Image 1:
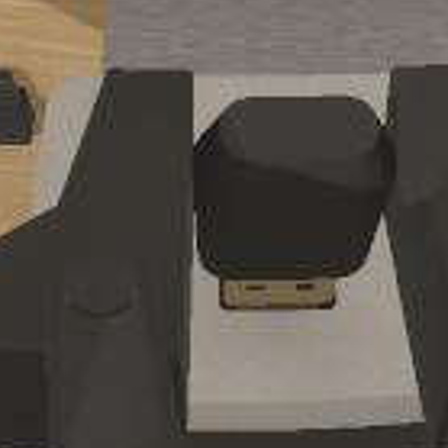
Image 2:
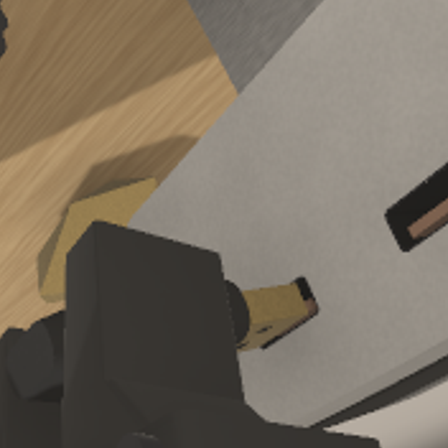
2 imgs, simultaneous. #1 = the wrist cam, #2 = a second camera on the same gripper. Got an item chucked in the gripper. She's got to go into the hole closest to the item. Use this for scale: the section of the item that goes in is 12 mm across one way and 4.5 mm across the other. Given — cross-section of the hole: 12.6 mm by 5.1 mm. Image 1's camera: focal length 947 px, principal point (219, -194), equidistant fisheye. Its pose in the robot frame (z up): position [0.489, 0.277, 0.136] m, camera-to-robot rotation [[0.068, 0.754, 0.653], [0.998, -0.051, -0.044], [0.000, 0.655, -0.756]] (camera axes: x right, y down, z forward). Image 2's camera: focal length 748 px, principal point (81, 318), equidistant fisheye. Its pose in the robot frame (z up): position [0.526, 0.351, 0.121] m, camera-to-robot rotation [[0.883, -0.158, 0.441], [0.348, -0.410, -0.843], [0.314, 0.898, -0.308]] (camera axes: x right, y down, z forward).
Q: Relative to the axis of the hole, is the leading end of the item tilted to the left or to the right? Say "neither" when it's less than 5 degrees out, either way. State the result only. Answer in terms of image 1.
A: neither
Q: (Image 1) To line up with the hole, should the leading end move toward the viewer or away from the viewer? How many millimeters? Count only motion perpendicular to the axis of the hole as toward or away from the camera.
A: 0.2 mm away
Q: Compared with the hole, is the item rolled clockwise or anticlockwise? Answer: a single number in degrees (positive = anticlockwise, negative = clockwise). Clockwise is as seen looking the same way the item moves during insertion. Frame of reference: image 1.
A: 0
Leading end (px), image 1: (277, 286)
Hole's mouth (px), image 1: (277, 287)
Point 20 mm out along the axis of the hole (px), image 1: (288, 218)
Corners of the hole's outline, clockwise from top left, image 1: (222, 268), (331, 266), (334, 306), (222, 308)
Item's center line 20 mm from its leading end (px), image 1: (287, 215)
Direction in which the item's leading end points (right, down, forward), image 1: [0.00, 0.76, 0.65]
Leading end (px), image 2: (276, 316)
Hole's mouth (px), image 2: (282, 313)
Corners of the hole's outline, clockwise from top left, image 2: (249, 316), (303, 276), (318, 311), (262, 348)
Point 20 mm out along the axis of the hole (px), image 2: (166, 335)
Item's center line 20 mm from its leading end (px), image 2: (158, 338)
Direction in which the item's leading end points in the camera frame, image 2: [0.86, -0.13, 0.49]
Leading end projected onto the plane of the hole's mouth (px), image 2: (282, 315)
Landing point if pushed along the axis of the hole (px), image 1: (276, 289)
